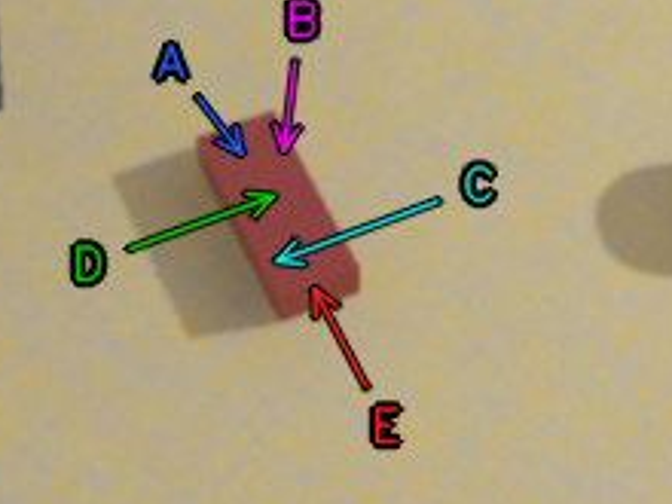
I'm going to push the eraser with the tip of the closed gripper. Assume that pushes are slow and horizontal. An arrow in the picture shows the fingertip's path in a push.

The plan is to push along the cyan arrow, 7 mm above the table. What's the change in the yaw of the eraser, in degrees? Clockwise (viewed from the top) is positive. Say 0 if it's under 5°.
33
